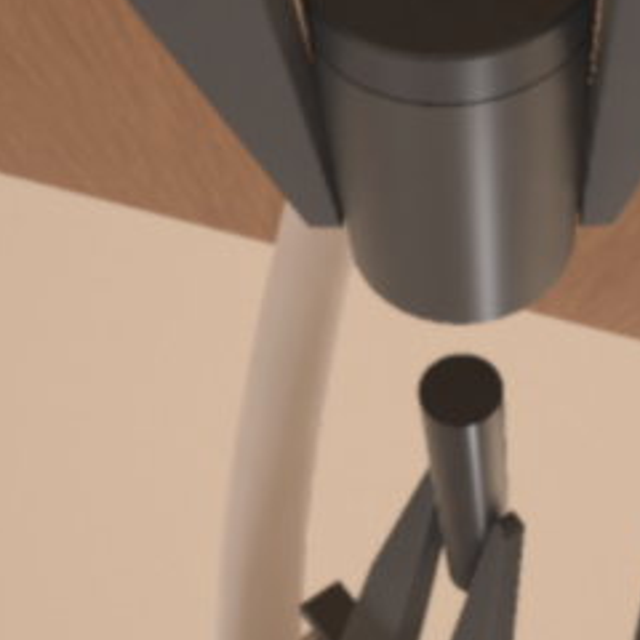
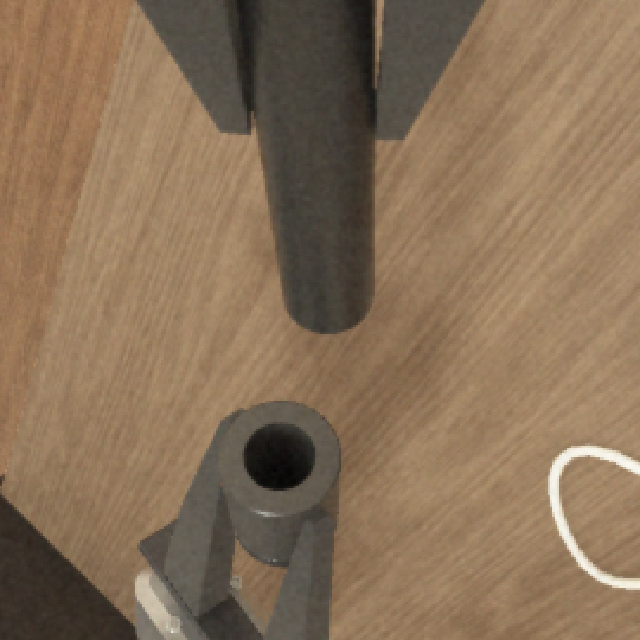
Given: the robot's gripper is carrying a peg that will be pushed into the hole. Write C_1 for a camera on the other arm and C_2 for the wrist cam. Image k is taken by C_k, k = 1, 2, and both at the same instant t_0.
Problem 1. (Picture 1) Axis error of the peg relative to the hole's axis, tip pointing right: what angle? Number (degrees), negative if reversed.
-1

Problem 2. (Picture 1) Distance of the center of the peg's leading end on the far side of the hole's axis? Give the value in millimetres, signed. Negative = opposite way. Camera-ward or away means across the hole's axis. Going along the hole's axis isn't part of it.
11

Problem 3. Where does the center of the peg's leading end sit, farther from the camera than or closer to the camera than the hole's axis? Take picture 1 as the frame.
Farther

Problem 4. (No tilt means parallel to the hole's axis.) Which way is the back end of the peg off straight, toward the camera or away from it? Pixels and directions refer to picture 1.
Toward the camera, by 3°.

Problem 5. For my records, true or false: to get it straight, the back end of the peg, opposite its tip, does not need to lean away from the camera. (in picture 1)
False
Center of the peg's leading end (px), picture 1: (460, 389)
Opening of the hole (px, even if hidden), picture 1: (462, 230)
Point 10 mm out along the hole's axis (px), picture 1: (465, 279)
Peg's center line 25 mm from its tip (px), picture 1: (467, 458)
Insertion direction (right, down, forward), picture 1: [-0.04, -0.44, -0.90]
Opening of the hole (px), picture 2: (279, 456)
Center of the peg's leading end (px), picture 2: (328, 293)
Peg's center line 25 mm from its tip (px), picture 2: (321, 201)
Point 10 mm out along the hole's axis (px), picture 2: (277, 437)
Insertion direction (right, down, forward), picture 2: [-0.01, 0.46, 0.89]
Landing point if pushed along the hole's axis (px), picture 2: (326, 435)
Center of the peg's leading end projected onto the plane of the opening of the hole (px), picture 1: (444, 158)
